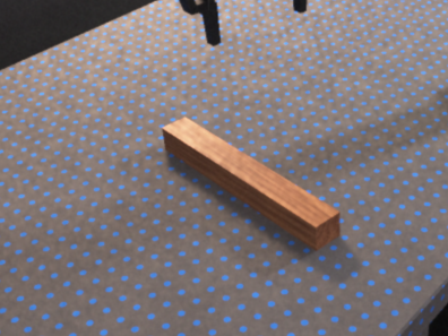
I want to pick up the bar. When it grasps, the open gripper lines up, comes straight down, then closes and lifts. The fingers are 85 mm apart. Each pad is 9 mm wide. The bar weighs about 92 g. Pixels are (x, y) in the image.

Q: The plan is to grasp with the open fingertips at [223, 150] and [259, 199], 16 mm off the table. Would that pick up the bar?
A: No
